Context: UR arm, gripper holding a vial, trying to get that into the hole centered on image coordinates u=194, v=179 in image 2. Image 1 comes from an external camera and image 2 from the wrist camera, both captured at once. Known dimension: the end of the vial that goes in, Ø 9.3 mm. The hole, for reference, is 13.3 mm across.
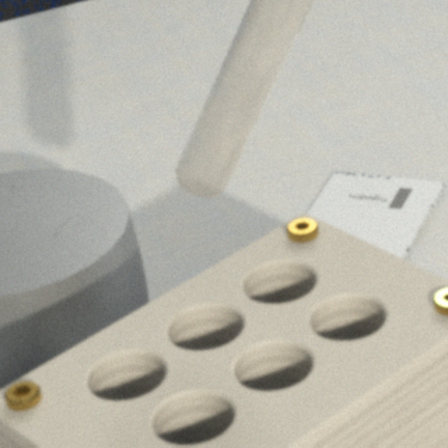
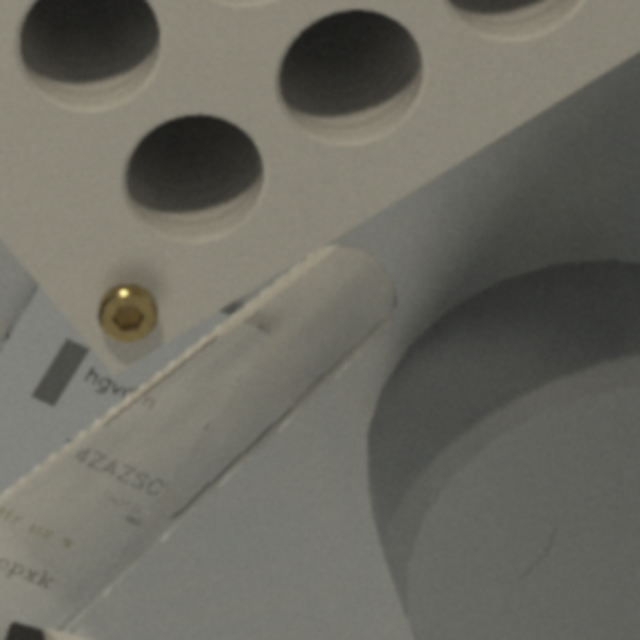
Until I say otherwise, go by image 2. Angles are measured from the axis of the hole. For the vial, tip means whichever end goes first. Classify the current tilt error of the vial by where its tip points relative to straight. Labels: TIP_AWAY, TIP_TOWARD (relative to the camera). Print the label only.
TIP_AWAY
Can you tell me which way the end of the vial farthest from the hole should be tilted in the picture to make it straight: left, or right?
Right
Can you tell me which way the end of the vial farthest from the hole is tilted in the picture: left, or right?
Left
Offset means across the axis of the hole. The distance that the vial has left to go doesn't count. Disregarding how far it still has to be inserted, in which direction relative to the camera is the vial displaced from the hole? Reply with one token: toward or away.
away
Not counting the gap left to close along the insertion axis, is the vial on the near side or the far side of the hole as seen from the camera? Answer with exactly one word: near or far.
far
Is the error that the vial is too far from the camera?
Yes
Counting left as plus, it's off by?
-11.1 mm
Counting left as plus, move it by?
11.1 mm
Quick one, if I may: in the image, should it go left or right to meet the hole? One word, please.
left
